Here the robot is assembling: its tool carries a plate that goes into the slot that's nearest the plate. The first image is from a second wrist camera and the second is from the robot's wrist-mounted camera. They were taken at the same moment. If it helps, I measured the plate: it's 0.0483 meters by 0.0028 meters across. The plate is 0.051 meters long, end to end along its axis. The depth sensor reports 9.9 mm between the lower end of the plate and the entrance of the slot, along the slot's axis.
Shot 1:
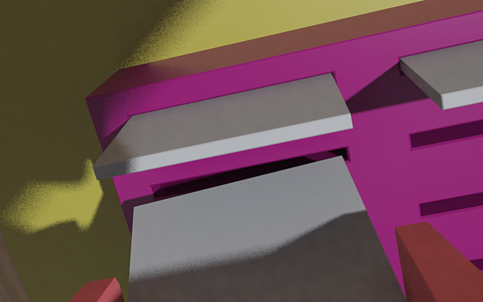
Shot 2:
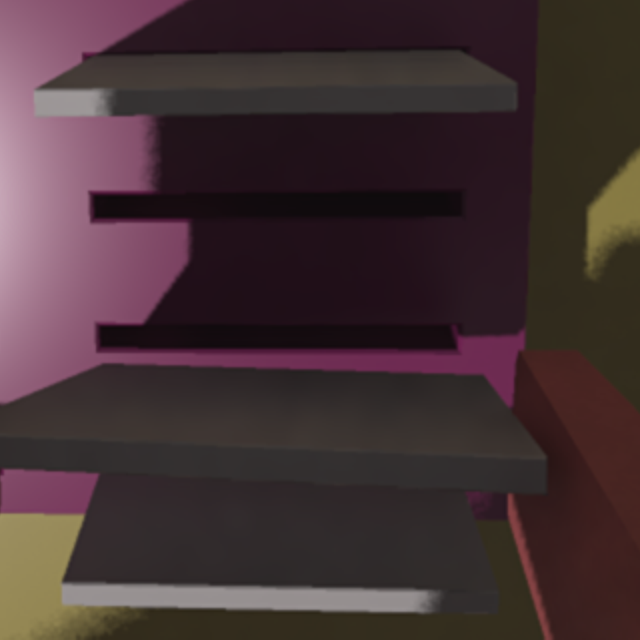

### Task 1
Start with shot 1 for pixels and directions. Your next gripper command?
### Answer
Swing the plate's tail end 10 deg to the left and 14 deg nearer to the camera, pivoting on its leading end. Shift the plate 2 mm to the right and 1 mm further from the camera. Then push it straight in.
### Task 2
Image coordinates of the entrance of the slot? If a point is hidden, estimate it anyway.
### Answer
(247, 174)
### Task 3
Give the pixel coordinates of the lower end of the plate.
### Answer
(238, 185)
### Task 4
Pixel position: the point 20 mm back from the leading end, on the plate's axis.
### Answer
(249, 248)
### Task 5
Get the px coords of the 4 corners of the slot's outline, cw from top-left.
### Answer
(150, 186), (346, 147), (348, 161), (154, 199)
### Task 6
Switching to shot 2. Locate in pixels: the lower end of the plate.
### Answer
(288, 379)
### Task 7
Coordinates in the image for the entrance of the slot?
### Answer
(276, 338)
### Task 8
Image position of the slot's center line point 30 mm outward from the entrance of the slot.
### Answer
(275, 440)
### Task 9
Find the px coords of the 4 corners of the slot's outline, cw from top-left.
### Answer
(98, 325), (459, 326), (458, 351), (99, 349)
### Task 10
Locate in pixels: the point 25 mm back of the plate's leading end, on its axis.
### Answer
(265, 410)
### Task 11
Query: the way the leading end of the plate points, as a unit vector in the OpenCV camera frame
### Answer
[0.16, 0.08, 0.98]
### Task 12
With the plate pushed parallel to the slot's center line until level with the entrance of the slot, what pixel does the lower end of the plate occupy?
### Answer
(287, 350)
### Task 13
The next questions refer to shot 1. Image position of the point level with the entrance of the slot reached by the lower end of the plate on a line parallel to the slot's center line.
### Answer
(240, 169)
